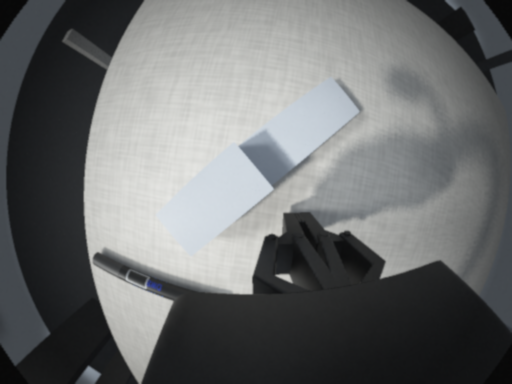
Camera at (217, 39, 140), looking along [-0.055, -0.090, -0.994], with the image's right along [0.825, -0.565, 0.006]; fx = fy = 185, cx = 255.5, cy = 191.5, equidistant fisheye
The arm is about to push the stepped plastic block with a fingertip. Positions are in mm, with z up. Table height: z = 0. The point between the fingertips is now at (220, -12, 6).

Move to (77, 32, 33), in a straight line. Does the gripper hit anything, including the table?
Yes.
